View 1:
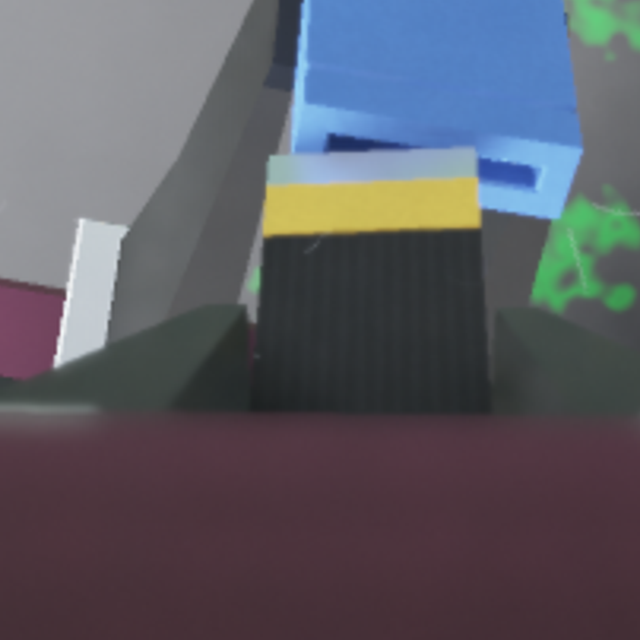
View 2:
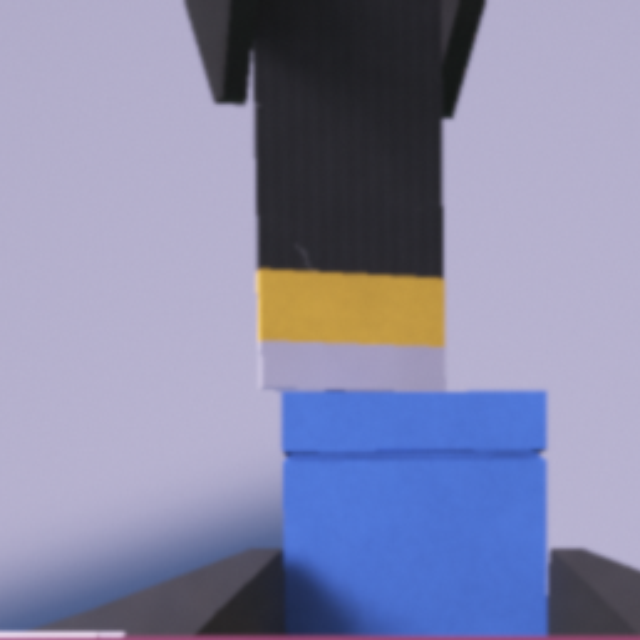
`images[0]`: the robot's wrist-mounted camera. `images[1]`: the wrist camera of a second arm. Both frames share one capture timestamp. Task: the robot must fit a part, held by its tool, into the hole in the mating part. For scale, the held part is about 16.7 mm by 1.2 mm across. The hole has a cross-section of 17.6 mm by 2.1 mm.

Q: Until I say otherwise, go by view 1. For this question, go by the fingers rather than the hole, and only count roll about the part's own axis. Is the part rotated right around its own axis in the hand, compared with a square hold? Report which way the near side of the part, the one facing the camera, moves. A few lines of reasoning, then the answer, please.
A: Across its tip, its midline runs from [269, 161] to [475, 153]
Square in the fingers, that would run from [269, 156] to [475, 158]
So it's rolled about 3° left
=> No
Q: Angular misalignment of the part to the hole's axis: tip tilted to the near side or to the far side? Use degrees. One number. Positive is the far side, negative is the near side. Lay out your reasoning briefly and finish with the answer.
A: If it were straight, the part would be seen about 36° from end-on
It's seen about 36° from end-on
Its back end leans 36 - 36 = 0°
=> 0
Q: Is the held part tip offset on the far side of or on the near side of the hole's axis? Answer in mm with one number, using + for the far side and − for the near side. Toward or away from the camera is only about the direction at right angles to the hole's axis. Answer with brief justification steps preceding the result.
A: View 1: tip at [372, 157], hole at [434, 163]
View 2: tip at [354, 391], hole at [412, 396]
Let g be the gap along the axis, d the offset away from view 1's camera, and s the offset to the right in view 1
s ≈ -5.0 mm
In view 1 it looks -0.7 mm out along the axis: 0.6 g + 0.8 d + 0.02 s = -0.7
In view 2 it looks 0.5 mm out along the axis: 0.99 g + 0.11 d - 0.03 s = 0.5
Solving: g = 0.5 mm, d = -1.1 mm
=> -1.1
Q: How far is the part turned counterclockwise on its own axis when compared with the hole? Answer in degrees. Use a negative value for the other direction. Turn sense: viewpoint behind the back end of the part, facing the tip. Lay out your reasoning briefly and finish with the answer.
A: Across its tip, its midline runs from [269, 161] to [475, 153]
Matched to the hole, that would run from [270, 140] to [472, 173]
So it's rolled about 14° counterclockwise
=> 14
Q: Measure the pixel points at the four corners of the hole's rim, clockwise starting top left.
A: [330, 135], [542, 169], [536, 190], [325, 156]
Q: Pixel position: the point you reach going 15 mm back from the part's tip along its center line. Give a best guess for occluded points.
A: [371, 277]
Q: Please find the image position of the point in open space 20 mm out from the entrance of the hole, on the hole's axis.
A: [439, 328]
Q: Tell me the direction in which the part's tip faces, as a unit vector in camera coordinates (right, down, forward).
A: [0.01, -0.73, 0.69]
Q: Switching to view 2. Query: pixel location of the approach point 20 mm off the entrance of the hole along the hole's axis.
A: [409, 163]
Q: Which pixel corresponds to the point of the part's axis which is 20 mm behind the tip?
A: [350, 157]
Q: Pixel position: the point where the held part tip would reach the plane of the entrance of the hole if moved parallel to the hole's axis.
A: [354, 396]
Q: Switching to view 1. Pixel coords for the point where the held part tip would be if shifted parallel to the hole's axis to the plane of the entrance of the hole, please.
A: [372, 153]
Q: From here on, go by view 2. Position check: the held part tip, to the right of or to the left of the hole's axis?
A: Left
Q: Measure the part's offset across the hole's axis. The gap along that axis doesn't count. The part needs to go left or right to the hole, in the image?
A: Right
